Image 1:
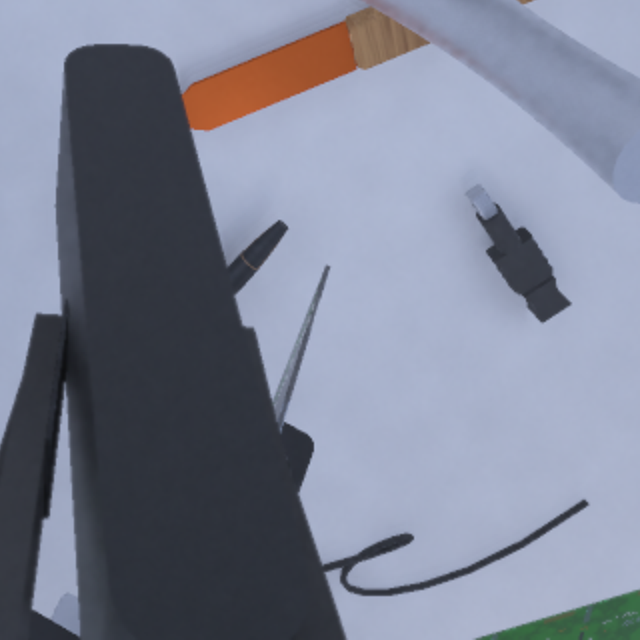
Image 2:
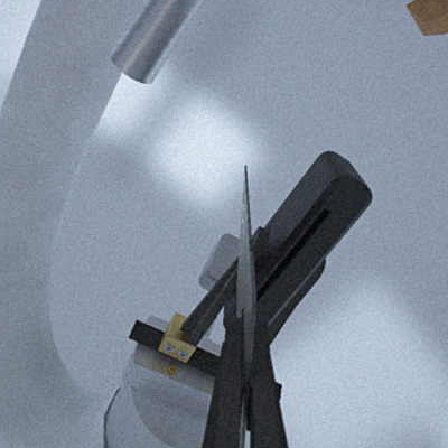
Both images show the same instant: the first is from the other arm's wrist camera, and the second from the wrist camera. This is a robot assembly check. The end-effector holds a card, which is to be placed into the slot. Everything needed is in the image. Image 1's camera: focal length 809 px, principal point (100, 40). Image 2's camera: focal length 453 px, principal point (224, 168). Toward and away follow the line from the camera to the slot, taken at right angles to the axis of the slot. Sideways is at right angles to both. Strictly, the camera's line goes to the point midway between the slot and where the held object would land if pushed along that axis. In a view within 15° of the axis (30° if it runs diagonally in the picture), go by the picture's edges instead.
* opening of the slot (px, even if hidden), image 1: (150, 398)
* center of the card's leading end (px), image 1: (293, 381)
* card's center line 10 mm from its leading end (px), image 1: (279, 414)
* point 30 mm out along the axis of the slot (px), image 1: (132, 491)
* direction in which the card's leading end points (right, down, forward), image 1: [0.09, -0.81, -0.58]
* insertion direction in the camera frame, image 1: [0.07, -0.81, -0.58]
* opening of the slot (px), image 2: (286, 261)
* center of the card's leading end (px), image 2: (241, 228)
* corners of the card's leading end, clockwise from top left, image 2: (244, 168), (246, 168), (239, 283), (236, 283)
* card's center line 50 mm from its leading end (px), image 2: (243, 304)
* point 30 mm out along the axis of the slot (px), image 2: (294, 305)
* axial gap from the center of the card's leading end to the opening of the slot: 1 mm
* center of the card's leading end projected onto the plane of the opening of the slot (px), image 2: (241, 227)
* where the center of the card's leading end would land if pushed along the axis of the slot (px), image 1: (294, 377)
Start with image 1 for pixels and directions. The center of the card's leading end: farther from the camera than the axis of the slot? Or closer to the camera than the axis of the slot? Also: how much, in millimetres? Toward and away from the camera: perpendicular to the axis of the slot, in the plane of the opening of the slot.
farther, 13 mm
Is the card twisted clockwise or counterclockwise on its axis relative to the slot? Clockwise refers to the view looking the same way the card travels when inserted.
counterclockwise
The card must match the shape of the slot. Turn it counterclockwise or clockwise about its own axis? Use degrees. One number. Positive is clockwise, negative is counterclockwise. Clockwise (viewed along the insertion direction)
+31
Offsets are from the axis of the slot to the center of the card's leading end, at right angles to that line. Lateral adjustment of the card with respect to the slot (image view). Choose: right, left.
Left
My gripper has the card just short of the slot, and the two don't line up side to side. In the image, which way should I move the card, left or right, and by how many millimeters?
Left, 20 mm
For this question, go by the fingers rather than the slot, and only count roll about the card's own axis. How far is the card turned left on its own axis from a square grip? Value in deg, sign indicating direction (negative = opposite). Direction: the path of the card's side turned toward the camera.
0
